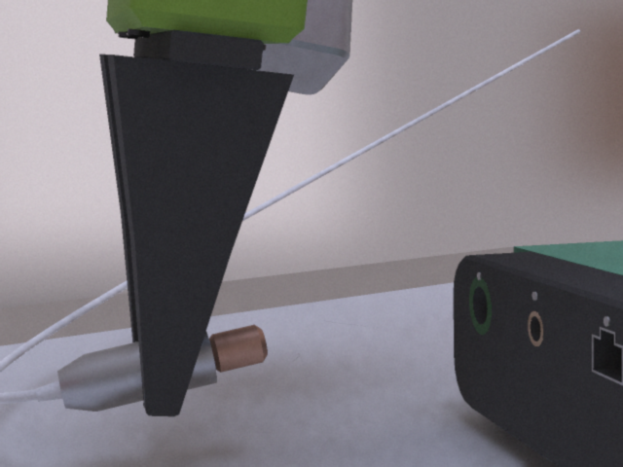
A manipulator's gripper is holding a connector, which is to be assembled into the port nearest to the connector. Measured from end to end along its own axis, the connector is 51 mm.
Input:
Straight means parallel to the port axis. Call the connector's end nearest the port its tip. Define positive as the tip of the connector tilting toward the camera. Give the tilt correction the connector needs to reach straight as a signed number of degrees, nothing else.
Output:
-2
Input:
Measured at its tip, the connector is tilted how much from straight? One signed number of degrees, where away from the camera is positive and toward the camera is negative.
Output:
-2°
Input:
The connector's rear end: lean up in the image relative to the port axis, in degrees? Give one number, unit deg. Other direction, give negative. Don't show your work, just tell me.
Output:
-9
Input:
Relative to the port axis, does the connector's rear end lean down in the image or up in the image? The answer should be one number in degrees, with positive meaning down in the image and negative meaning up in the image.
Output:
9
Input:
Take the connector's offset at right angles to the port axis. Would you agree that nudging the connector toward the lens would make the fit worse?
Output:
Yes
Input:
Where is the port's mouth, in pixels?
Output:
(480, 305)
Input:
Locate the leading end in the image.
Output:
(264, 342)
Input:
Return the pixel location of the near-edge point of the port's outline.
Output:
(487, 304)
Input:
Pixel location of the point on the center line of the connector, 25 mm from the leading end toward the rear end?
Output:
(167, 364)
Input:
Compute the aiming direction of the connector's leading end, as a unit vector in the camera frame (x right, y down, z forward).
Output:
[0.96, -0.21, 0.20]
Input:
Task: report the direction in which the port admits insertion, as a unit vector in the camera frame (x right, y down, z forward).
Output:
[0.97, -0.05, 0.23]
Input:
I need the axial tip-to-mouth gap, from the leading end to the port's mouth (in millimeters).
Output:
59 mm
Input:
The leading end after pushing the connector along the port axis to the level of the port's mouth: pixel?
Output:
(483, 326)
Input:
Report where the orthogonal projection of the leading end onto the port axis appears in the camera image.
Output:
(261, 320)
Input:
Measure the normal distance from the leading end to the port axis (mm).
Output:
6 mm
